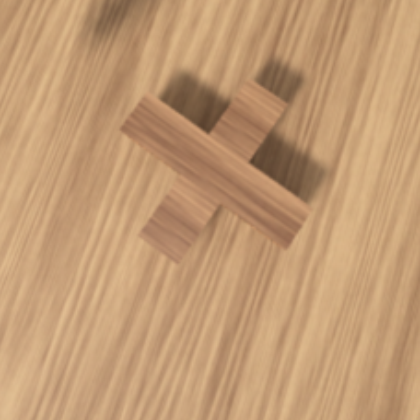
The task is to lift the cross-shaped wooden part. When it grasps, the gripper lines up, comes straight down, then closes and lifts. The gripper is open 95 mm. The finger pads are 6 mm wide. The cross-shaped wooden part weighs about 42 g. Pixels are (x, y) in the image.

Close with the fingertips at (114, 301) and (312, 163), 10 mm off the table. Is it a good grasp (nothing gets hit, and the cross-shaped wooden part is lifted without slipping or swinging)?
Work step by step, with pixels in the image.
Way in: clear.
The fingers overlap it by 19 mm from their tips.
Width at the pads: 48 mm
Once gripped, the pads press on it about 15° from head-on.
Weight: about 42 g
Center of mass: (214, 170), 21 mm horizontally from the middle of where it's gripped
The pads can hold that.
Answer: Yes.
